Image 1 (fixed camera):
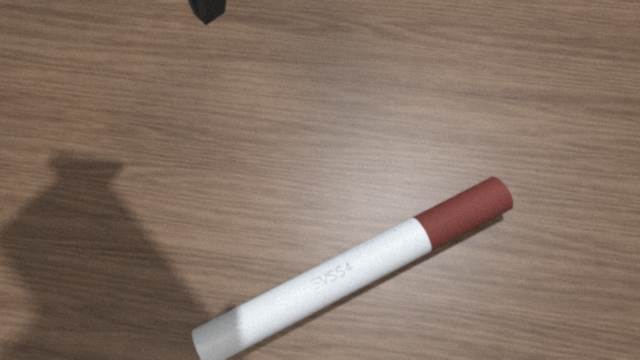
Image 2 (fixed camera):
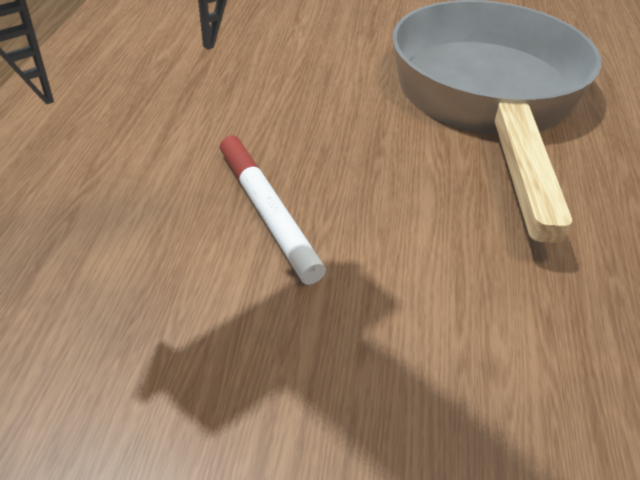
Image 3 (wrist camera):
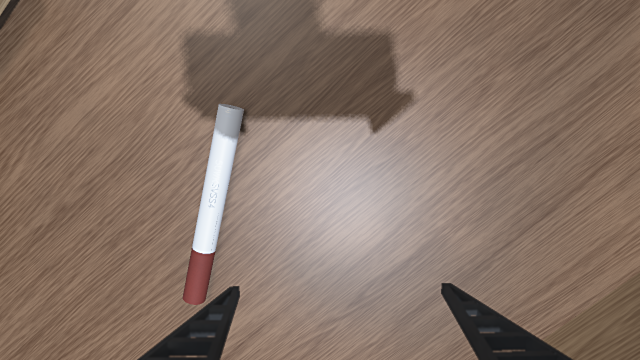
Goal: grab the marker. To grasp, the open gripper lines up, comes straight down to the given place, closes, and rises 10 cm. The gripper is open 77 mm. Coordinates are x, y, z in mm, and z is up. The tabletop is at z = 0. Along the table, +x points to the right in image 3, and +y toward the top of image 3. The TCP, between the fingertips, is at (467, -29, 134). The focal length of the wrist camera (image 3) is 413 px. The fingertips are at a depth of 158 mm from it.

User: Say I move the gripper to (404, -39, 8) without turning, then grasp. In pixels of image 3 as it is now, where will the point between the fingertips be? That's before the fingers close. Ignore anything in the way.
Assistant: (235, 210)

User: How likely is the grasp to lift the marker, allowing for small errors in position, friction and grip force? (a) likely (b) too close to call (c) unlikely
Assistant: b

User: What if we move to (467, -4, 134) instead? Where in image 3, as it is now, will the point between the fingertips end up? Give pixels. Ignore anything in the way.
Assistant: (341, 229)

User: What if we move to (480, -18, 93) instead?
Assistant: (362, 223)

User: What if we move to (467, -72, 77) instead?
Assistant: (332, 308)

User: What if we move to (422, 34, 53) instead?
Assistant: (247, 106)

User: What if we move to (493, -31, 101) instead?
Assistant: (392, 257)

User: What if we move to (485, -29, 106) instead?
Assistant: (376, 257)

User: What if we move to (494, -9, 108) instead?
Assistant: (399, 217)

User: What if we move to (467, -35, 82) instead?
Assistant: (333, 248)
